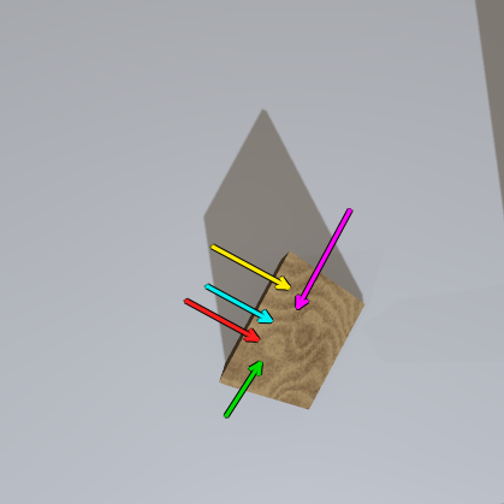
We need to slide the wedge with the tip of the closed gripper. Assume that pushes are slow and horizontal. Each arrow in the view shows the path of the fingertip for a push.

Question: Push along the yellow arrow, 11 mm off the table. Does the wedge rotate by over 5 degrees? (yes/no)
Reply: yes

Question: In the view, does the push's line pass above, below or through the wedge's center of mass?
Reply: Above it

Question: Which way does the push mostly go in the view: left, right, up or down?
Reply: right
